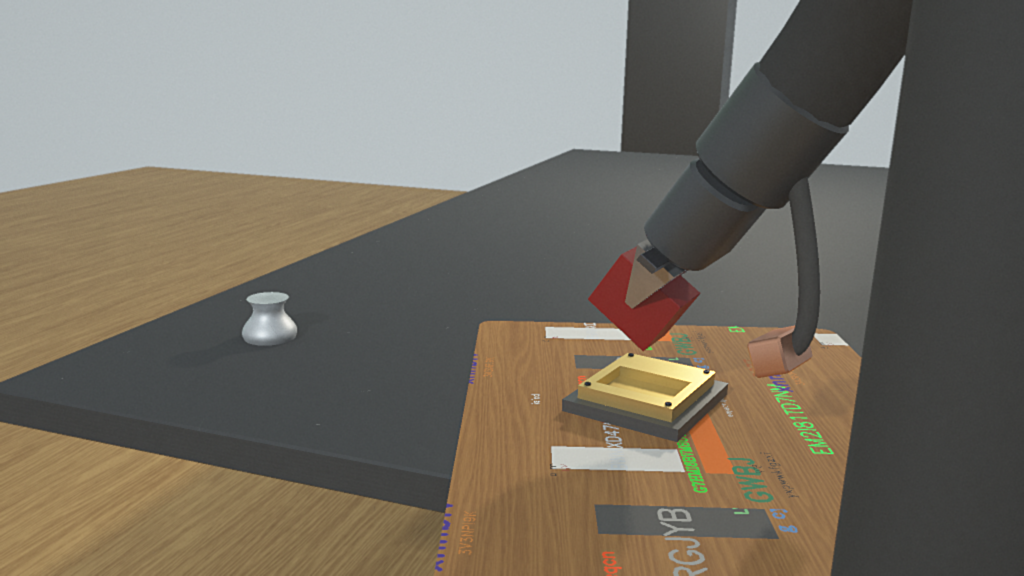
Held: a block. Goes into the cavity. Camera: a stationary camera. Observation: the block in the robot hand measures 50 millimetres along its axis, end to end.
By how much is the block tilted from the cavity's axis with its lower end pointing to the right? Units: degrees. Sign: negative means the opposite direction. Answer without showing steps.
-30
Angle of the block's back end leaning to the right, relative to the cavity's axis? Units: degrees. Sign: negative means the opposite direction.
30
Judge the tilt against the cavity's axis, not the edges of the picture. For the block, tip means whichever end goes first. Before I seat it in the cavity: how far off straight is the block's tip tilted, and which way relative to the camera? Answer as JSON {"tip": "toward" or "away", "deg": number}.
{"tip": "away", "deg": 18}
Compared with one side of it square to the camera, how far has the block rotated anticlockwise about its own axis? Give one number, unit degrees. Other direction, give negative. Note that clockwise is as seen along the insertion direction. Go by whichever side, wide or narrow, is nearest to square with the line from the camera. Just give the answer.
-10
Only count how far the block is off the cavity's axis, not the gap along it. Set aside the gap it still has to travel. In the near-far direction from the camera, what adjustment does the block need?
Move it nearer the camera.
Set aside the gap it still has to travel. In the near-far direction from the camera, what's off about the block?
It's too far from the camera.
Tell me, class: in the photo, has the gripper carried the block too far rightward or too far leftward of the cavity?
It has carried it too far leftward.
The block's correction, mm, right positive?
16.7 mm
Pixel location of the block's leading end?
[626, 318]
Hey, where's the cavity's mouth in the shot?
[643, 382]
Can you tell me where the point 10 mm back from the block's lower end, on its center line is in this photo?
[633, 309]
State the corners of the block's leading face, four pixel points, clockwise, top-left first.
[588, 300], [611, 287], [663, 335], [642, 351]
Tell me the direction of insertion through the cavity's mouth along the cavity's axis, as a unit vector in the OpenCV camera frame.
[-0.02, 0.96, 0.28]
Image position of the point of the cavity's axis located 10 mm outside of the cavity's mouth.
[644, 370]
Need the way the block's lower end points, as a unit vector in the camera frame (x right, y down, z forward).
[-0.47, 0.69, 0.55]
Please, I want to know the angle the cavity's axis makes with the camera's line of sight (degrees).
68
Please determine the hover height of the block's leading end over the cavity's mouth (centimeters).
5.01
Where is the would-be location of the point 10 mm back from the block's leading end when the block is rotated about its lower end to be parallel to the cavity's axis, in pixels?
[627, 305]
